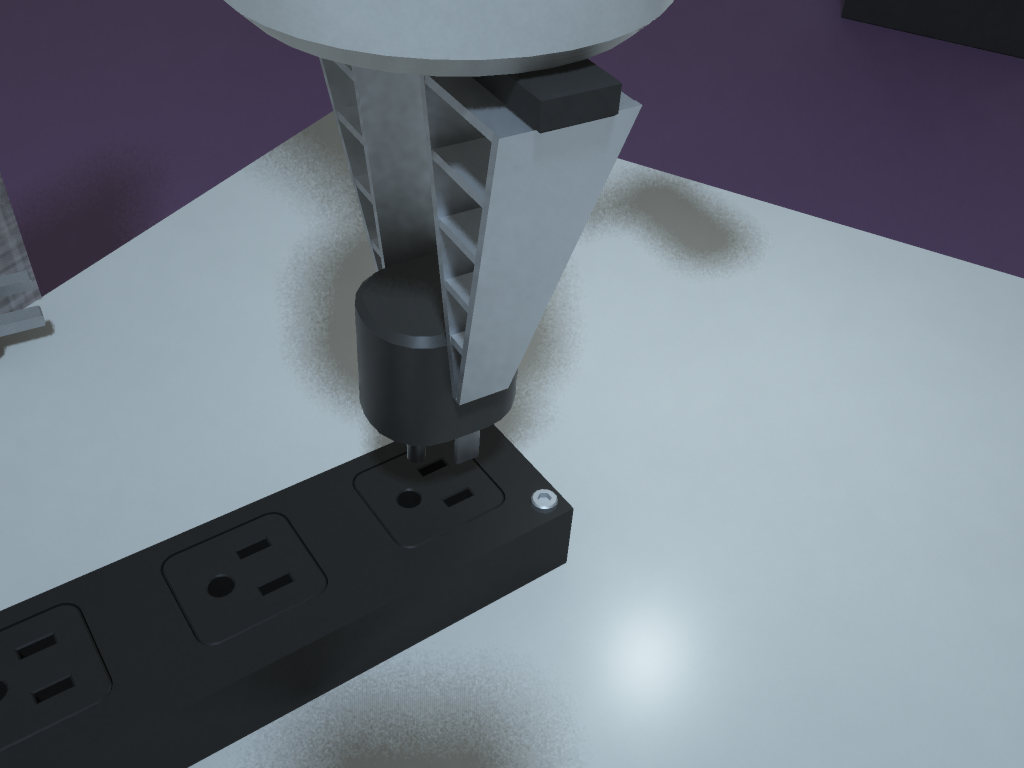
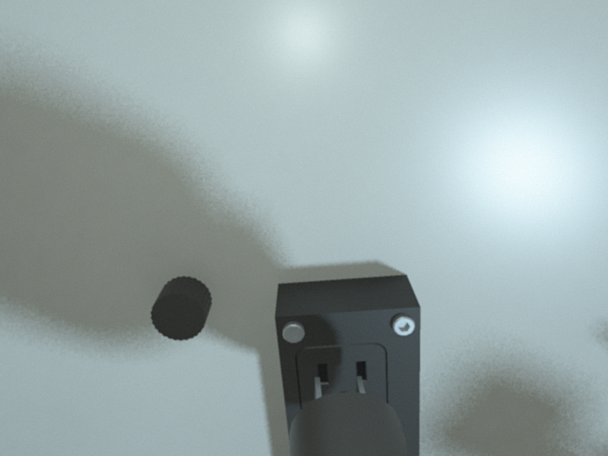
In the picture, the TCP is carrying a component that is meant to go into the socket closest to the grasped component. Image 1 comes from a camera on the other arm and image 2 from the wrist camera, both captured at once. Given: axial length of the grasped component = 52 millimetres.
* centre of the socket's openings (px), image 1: (428, 489)
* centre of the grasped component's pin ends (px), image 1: (436, 449)
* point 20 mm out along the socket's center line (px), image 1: (427, 434)
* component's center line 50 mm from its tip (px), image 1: (440, 297)
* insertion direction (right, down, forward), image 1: [-0.05, 0.75, 0.66]
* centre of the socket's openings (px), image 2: (342, 385)
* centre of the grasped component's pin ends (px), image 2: (337, 397)
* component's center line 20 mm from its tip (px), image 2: (344, 448)
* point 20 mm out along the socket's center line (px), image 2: (347, 430)
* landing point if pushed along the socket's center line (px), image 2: (335, 376)
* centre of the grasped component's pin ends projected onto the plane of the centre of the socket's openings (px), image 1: (437, 477)

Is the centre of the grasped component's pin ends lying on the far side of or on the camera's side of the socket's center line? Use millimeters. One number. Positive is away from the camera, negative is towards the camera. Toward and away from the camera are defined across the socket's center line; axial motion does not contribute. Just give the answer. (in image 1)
+4

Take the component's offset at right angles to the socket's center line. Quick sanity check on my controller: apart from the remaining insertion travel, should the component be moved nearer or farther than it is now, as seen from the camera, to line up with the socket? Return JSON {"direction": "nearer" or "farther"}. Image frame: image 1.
{"direction": "nearer"}

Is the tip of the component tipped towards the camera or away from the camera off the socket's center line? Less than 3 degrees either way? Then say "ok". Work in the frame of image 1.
ok

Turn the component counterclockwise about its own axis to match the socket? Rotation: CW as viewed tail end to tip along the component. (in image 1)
yes

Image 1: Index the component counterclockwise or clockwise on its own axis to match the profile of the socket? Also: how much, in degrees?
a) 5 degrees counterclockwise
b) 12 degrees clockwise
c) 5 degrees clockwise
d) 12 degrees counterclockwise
a
